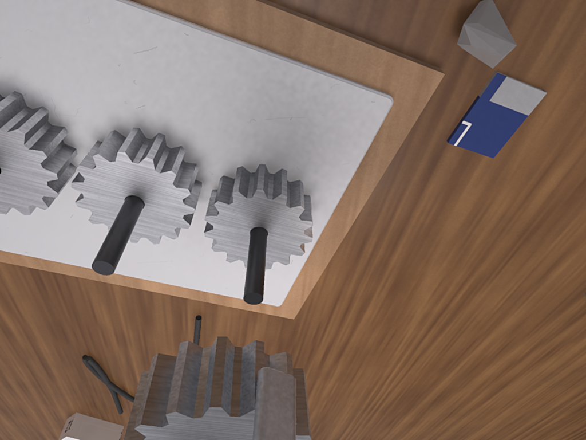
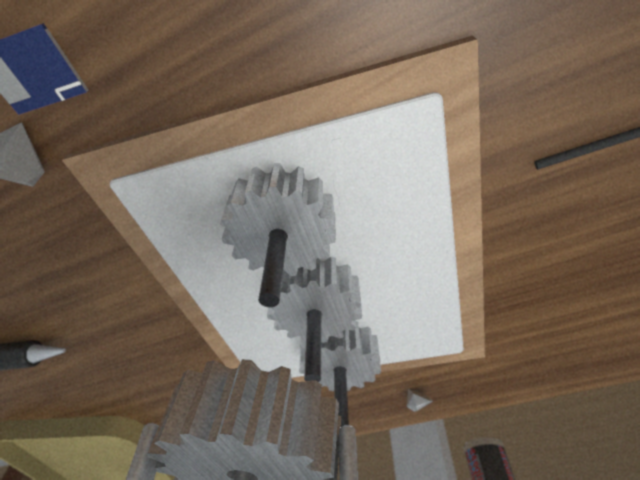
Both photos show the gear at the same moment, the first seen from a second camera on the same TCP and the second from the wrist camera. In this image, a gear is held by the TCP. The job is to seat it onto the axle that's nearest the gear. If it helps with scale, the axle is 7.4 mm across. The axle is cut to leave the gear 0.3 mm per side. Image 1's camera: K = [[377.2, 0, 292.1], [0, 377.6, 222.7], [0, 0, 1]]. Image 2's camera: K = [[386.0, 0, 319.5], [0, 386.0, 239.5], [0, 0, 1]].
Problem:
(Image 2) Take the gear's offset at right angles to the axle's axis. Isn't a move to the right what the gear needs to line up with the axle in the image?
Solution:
No

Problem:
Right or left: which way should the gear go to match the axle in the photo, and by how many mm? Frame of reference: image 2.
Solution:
Left, 1.3 mm

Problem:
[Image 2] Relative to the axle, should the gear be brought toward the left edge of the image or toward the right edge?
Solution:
It should be brought toward the left edge.

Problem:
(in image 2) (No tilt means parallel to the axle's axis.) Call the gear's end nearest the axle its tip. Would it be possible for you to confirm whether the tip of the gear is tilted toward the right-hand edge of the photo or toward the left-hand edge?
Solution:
It is tilted toward the right-hand edge.

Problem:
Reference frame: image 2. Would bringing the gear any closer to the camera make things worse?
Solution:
No

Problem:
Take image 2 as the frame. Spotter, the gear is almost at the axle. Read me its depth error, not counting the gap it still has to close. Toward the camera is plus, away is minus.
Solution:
-6.6 mm

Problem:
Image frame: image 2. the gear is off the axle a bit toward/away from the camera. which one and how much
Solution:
away, 6.6 mm
